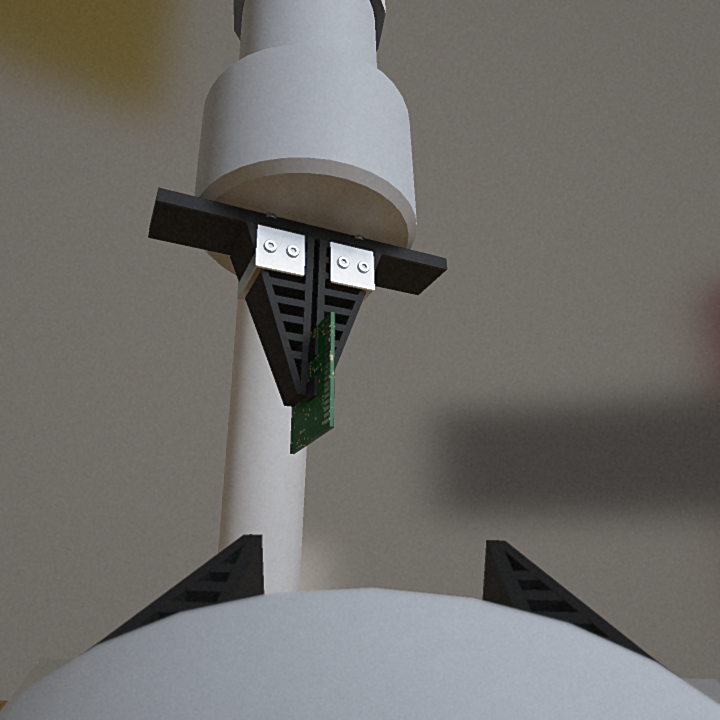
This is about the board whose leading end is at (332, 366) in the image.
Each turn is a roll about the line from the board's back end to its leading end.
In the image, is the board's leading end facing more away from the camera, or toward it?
toward
